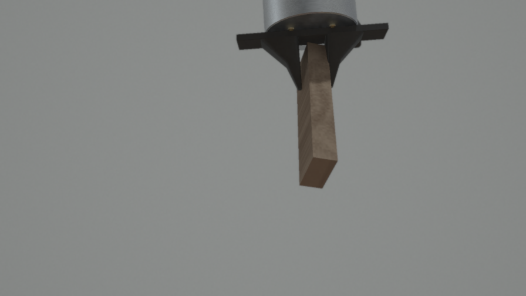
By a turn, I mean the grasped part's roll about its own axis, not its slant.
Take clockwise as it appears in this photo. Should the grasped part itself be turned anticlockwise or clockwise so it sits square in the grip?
Anticlockwise
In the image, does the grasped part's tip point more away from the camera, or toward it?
Toward
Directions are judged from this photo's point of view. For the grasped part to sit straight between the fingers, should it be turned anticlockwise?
Yes
